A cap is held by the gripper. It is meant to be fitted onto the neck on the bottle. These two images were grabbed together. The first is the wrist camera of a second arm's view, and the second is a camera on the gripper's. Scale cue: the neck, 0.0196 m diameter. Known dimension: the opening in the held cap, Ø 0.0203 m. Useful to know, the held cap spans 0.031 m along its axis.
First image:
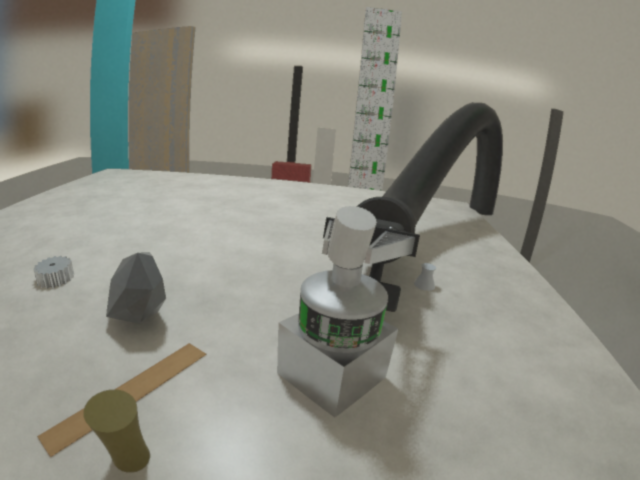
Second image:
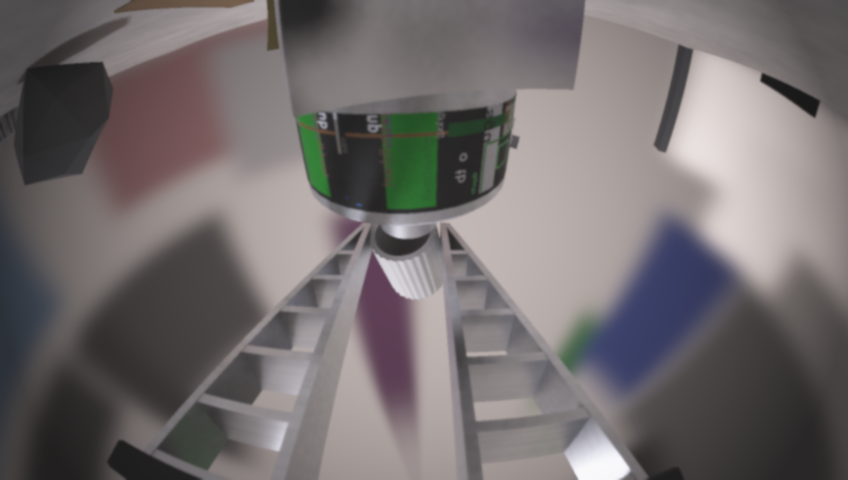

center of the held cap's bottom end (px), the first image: (345, 255)
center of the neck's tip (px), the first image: (348, 262)
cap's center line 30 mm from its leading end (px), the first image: (356, 218)
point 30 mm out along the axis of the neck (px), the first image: (353, 219)
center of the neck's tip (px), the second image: (408, 221)
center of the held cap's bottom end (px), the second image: (402, 231)
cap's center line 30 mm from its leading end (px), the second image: (418, 272)
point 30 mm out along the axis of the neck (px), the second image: (410, 280)
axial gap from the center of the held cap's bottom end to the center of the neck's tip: 4.4 mm
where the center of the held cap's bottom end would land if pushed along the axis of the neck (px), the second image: (401, 221)
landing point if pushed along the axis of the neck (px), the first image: (345, 261)
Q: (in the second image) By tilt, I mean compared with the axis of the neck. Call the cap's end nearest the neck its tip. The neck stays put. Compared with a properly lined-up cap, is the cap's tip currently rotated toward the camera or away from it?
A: The tip is rotated 13.8° toward the camera.
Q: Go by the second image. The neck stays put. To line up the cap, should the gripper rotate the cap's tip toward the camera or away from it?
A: Rotate the tip 13.8° away from the camera.
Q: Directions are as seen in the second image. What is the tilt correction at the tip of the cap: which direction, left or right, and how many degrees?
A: Right, 10.8°
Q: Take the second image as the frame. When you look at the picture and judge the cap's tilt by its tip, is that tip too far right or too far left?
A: The tip is too far left.
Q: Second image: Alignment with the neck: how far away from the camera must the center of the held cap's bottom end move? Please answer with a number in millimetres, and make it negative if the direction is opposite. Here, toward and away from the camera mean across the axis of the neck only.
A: 0.0
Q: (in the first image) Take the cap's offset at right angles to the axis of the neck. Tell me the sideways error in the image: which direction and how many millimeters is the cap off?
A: Left, 2.2 mm
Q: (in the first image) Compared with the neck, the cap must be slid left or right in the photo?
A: Right
